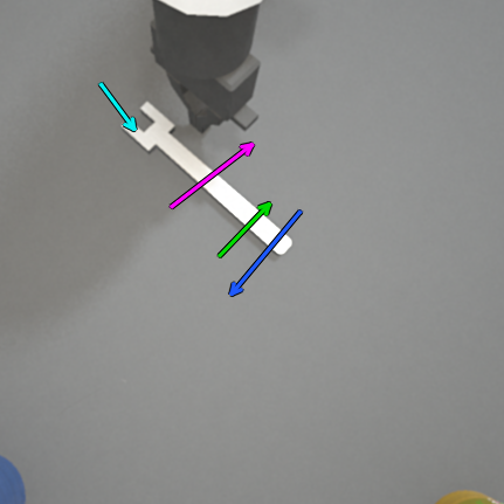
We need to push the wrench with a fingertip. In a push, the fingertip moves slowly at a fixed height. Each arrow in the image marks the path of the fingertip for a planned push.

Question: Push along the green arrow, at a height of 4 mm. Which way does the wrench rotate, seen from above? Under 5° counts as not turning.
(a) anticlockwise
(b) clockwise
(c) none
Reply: a
